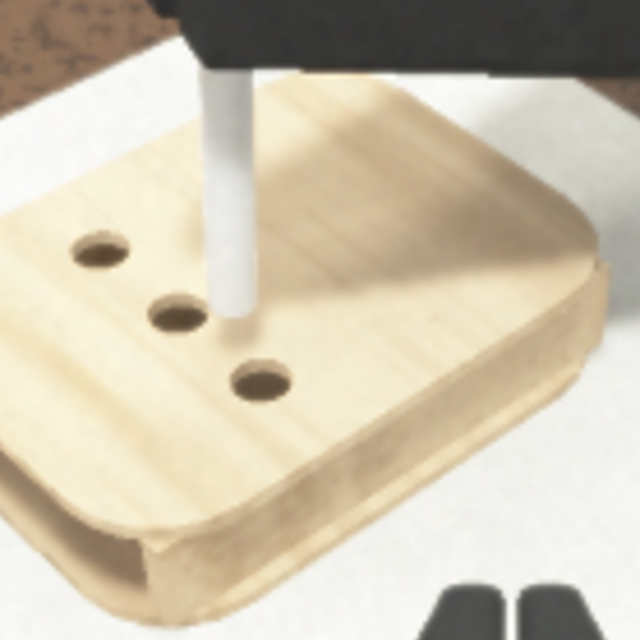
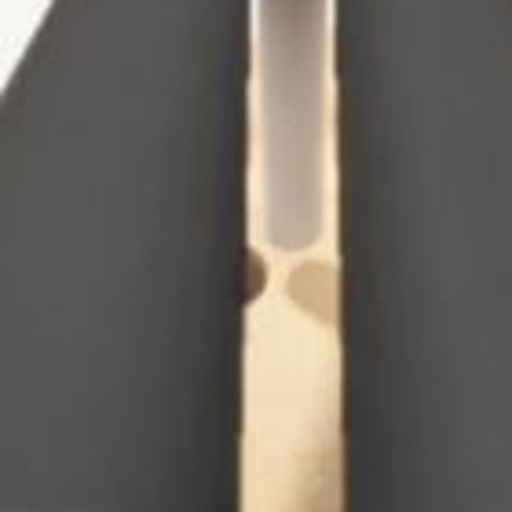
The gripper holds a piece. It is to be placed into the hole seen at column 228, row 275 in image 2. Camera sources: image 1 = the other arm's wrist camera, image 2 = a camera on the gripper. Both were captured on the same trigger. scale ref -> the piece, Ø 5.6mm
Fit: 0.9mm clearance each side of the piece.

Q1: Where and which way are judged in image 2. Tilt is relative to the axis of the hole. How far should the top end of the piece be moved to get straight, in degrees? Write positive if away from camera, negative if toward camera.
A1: +3.6°
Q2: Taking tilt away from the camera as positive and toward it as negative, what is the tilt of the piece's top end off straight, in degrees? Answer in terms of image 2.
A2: -3.6°
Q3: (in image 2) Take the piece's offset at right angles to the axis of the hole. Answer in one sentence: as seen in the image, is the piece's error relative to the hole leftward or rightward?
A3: Its error is rightward.
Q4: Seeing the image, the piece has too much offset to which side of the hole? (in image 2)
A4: The right
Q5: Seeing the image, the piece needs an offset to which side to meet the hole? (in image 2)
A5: The left
